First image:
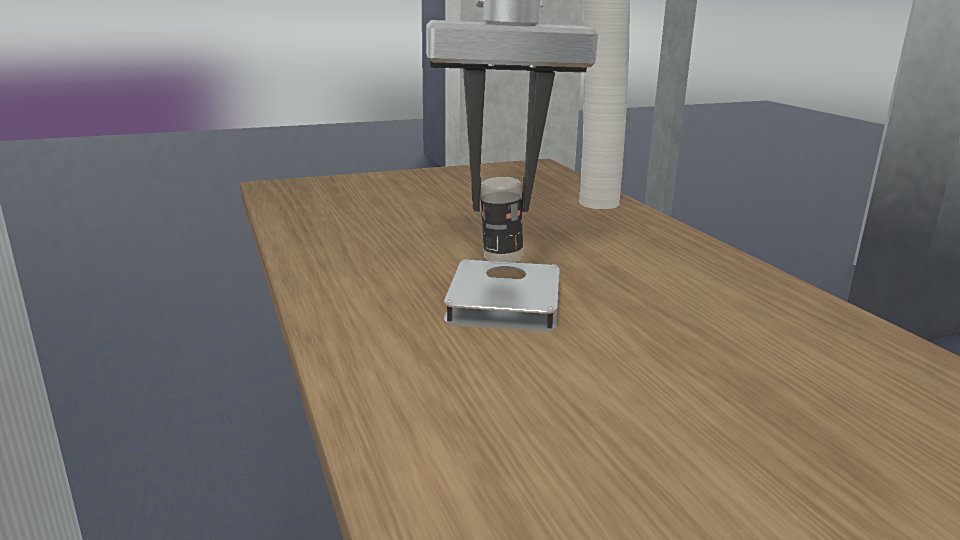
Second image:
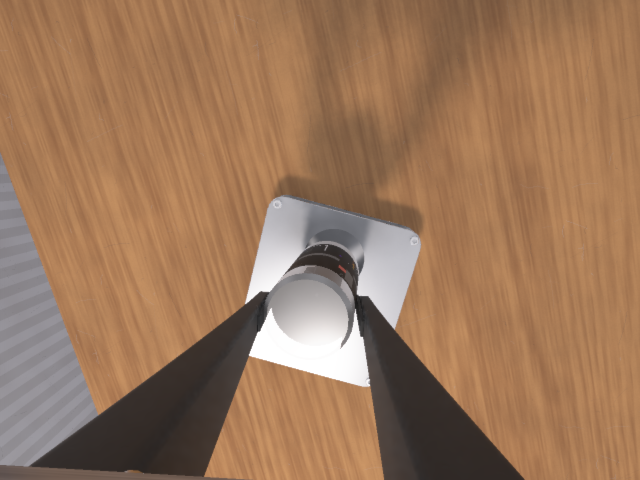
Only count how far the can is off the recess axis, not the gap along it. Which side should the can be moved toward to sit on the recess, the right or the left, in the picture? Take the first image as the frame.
right
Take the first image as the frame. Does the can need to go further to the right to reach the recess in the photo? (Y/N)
Y
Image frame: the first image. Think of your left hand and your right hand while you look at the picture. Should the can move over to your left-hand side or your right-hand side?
It should move over to the right-hand side.
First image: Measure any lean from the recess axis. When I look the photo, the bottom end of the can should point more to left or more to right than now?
left
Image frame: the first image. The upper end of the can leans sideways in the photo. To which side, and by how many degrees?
Left, 4°
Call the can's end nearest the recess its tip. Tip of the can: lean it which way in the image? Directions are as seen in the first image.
Left
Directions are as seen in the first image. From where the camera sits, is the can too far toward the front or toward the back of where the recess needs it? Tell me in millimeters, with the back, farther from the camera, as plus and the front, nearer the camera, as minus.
-3.9 mm
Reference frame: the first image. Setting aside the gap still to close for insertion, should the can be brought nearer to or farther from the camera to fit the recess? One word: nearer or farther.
farther
